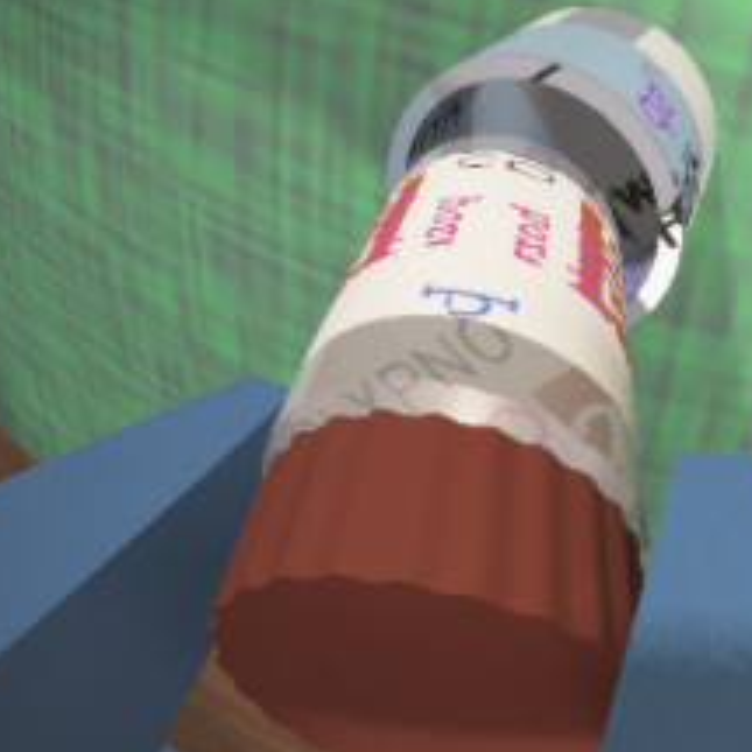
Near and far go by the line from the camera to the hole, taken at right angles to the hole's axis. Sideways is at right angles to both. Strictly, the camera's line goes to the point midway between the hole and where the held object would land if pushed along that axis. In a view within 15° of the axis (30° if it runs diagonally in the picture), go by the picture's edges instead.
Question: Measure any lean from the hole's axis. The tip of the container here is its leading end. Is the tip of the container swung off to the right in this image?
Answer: No.
